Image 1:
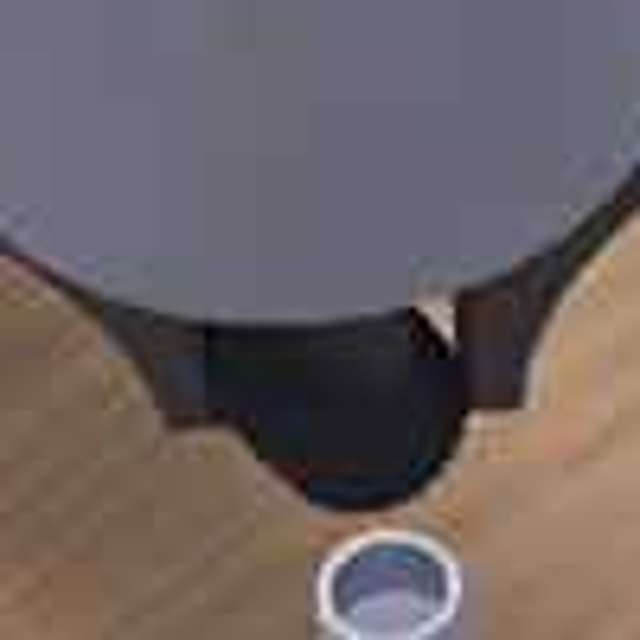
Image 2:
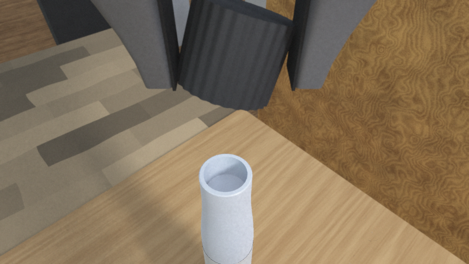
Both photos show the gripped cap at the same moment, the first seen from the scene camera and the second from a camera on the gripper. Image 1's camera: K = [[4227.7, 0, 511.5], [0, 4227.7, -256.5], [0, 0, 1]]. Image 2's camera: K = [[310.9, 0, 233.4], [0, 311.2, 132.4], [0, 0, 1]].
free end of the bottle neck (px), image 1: (389, 588)
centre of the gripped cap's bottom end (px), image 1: (369, 414)
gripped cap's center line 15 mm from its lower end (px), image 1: (323, 366)
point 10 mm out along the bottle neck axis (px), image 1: (383, 537)
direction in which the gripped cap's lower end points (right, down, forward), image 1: [0.32, 0.49, 0.81]
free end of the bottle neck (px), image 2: (225, 173)
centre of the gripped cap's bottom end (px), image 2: (223, 86)
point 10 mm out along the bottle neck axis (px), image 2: (224, 153)
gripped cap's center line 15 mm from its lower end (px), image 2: (240, 28)
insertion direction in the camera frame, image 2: [0.00, 0.70, 0.71]
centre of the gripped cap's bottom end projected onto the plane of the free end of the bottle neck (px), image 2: (225, 170)
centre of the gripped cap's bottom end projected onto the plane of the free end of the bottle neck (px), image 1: (389, 596)
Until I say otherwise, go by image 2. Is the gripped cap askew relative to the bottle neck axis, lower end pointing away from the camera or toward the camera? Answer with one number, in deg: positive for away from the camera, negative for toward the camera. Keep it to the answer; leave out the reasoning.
-15
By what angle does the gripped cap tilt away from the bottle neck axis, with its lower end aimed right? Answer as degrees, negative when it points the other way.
-17
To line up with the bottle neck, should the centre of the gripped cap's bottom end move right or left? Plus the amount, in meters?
0.0000 m
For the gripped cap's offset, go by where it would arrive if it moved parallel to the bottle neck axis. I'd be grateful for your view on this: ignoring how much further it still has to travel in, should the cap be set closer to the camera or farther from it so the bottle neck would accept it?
closer
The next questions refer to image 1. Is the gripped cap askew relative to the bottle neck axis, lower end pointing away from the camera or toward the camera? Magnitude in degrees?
away, 15°
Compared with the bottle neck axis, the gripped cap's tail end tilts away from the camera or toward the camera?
toward
